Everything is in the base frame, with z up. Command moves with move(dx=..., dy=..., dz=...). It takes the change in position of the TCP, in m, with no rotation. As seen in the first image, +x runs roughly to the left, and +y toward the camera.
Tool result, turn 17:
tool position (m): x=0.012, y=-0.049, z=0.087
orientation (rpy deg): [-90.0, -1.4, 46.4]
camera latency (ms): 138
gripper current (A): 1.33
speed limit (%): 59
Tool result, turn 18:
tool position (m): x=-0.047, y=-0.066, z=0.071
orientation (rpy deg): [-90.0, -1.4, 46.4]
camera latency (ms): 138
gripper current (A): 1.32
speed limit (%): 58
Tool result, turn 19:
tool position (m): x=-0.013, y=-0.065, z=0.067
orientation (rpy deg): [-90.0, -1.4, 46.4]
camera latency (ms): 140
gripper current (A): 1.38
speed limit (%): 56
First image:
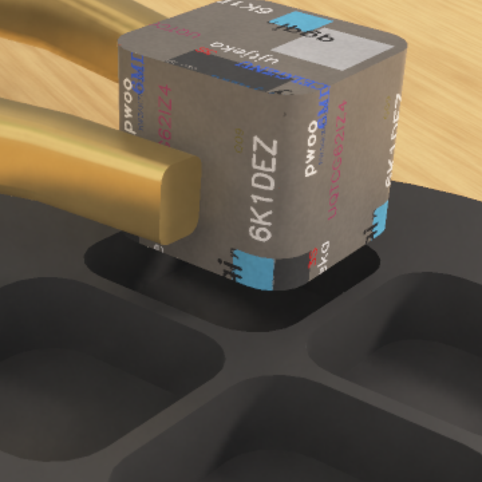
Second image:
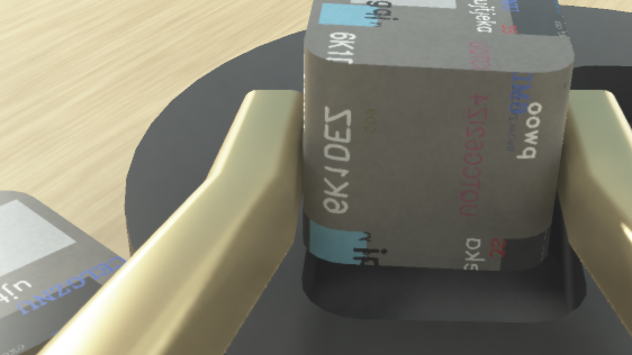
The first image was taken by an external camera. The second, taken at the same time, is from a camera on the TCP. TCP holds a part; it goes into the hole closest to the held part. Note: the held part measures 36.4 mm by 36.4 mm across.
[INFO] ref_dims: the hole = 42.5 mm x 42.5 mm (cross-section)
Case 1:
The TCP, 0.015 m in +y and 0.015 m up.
move(dx=0.000, dy=0.015, dz=0.015)
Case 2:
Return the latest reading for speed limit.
56%
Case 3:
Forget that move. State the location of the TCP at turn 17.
x=0.012, y=-0.049, z=0.087
